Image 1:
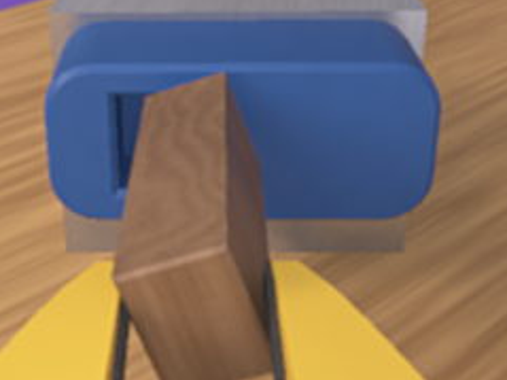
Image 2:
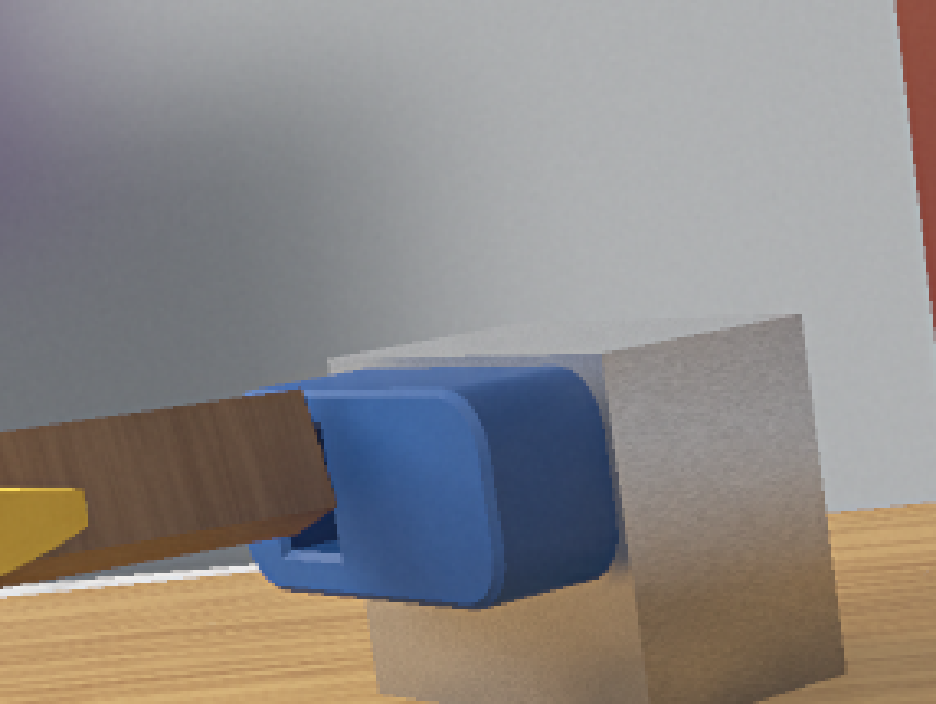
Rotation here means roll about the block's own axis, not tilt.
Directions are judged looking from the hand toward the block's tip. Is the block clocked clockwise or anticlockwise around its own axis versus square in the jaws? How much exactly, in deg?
20 deg anticlockwise
